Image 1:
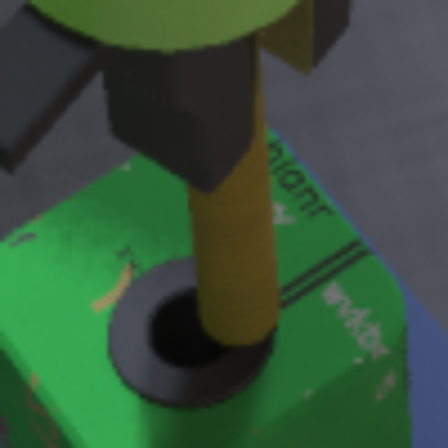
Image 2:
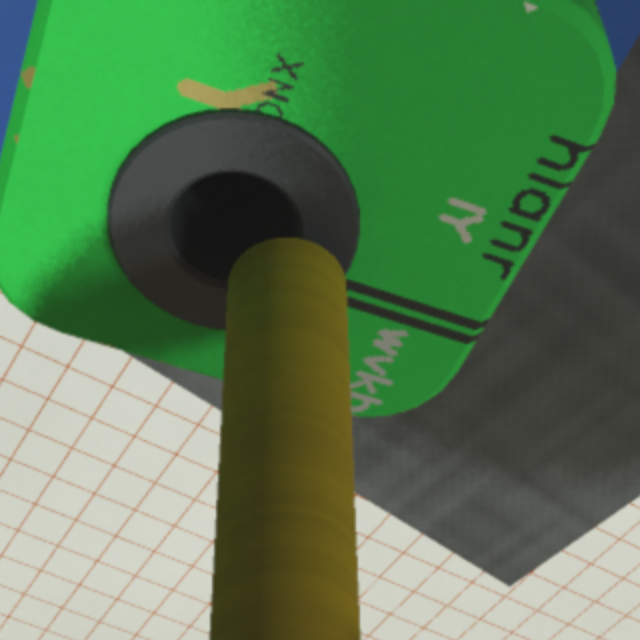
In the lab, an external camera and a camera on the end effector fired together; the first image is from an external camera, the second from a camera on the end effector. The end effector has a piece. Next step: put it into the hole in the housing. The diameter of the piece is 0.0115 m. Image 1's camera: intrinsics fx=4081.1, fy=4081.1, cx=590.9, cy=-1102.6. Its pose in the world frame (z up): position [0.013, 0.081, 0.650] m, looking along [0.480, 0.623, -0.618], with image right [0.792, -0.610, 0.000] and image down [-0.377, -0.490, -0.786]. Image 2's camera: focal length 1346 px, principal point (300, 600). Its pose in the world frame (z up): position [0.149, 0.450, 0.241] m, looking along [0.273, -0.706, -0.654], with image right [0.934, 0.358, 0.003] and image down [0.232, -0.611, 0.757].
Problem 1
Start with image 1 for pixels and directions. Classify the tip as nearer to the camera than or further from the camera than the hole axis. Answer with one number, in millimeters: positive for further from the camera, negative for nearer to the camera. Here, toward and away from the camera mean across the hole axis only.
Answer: 0.6

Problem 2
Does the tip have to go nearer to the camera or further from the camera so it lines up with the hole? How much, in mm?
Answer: Nearer, 0.6 mm
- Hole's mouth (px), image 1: (191, 328)
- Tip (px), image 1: (240, 309)
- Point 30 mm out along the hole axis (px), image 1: (178, 204)
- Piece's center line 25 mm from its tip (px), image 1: (230, 206)
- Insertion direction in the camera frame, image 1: [0.00, 0.79, 0.62]
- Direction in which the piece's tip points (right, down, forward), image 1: [0.00, 0.79, 0.62]
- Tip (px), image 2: (287, 288)
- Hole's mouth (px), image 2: (233, 232)
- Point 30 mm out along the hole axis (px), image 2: (222, 446)
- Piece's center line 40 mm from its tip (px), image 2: (285, 599)
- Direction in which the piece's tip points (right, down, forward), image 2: [0.00, -0.76, 0.65]
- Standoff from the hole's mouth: 2.0 mm
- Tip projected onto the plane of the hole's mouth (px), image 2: (287, 276)
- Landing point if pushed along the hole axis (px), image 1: (240, 317)
